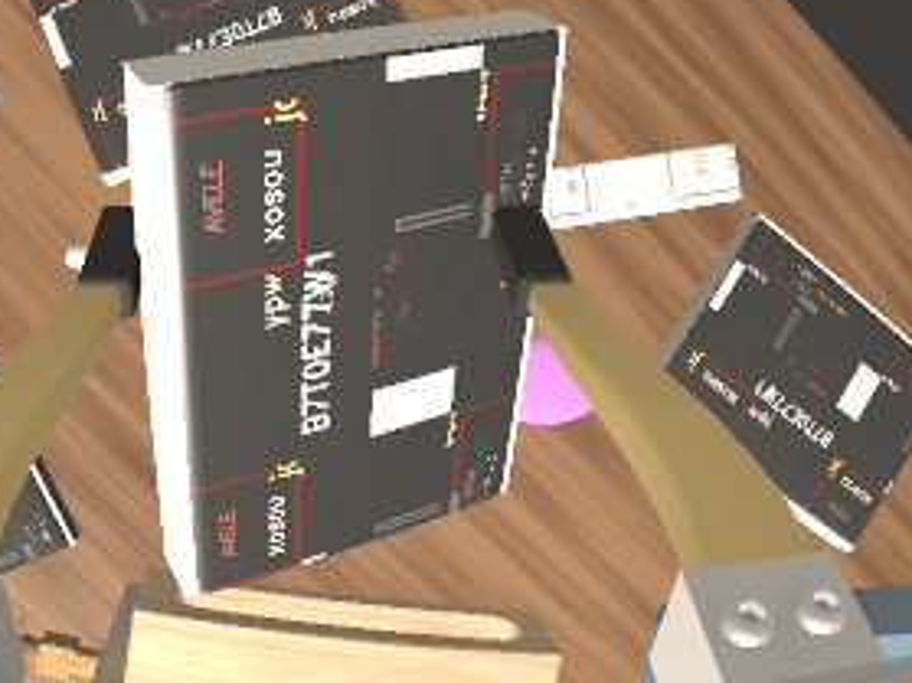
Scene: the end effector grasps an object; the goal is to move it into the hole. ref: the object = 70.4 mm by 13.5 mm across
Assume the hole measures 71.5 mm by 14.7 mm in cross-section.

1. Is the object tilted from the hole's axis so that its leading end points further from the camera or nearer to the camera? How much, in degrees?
further, 30°
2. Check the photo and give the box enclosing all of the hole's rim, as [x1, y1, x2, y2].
[173, 582, 521, 639]
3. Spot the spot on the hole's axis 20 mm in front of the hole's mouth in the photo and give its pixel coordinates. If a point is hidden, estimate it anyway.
(365, 521)
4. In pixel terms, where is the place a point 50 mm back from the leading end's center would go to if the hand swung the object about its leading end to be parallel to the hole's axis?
(385, 276)
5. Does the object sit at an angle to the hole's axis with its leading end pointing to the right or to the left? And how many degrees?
right, 5°
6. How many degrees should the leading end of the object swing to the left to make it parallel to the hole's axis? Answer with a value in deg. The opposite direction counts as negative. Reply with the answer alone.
+5
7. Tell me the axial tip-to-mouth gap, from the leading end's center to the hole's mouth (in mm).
19.0 mm
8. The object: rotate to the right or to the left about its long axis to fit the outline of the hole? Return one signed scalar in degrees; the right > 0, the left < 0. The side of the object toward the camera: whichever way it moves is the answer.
-24
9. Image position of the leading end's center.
(345, 525)
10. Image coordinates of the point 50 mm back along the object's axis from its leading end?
(354, 315)
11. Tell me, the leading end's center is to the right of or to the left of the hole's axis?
left
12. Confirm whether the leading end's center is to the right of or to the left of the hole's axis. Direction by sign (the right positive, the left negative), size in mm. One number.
-3.7
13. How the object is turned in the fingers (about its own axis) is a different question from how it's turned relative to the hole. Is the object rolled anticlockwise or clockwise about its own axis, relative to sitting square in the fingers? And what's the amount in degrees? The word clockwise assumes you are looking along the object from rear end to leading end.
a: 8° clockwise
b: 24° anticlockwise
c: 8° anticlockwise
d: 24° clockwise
b
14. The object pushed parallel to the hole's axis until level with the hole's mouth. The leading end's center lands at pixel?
(330, 613)
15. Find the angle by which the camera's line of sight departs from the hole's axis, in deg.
70°
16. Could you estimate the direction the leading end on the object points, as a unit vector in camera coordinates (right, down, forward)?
[0.00, 0.91, 0.41]
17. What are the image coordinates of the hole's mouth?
(349, 614)
